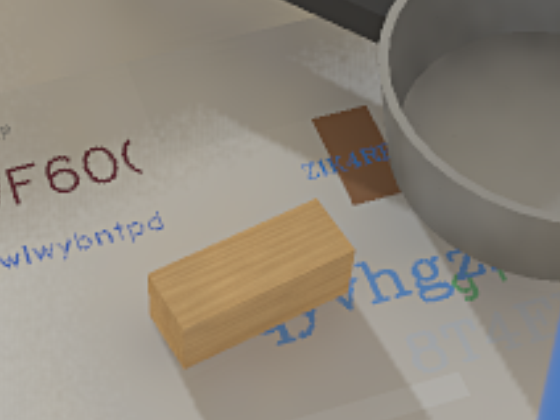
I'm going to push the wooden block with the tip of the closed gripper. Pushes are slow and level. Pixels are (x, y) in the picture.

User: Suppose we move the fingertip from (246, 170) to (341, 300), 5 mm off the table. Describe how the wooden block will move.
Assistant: It slides, and turns clockwise by about 50° (seen from above).
